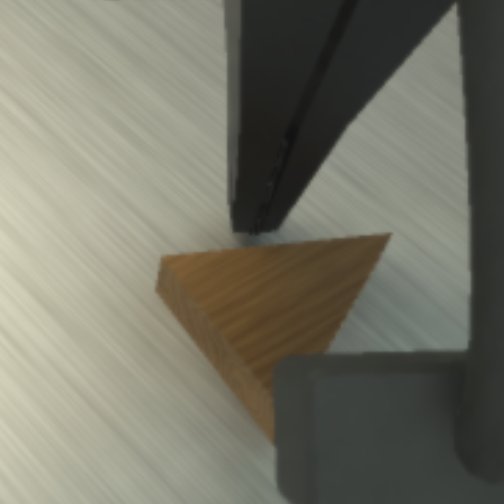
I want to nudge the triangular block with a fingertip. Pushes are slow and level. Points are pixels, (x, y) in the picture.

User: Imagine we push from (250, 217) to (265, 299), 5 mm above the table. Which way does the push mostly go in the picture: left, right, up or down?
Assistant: down

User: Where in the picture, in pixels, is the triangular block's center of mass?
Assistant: (274, 315)

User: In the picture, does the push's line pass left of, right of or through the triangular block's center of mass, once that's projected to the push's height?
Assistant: Through it

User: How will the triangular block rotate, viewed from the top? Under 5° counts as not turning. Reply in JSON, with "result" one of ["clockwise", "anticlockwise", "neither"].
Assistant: {"result": "neither"}
